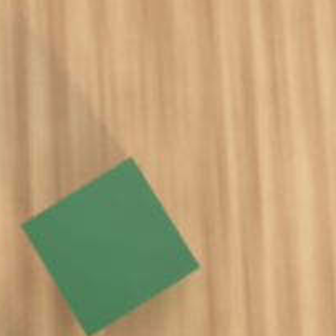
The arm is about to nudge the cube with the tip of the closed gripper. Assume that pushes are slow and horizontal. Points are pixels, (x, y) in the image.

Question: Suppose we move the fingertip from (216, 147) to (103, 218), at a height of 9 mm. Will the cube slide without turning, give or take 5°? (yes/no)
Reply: no
